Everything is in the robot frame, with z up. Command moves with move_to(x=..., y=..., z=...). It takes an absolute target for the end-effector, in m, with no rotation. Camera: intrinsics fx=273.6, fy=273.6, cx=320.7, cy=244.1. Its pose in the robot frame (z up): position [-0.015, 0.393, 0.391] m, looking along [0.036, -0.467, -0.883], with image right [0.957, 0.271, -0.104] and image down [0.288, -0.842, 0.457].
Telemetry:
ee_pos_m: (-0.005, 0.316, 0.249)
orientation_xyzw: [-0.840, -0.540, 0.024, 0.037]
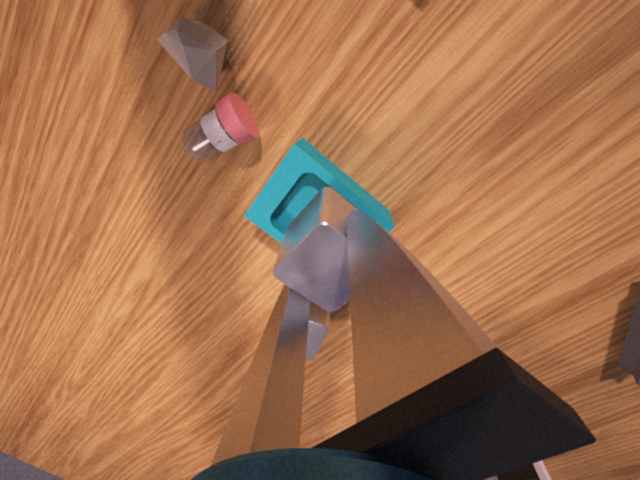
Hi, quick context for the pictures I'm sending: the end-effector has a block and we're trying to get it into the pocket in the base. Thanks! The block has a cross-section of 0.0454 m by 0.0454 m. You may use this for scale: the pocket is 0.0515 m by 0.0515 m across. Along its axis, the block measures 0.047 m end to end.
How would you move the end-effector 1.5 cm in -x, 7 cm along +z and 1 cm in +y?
move_to(x=-0.020, y=0.326, z=0.319)

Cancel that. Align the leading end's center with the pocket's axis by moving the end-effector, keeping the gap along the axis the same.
move_to(x=-0.018, y=0.313, z=0.249)
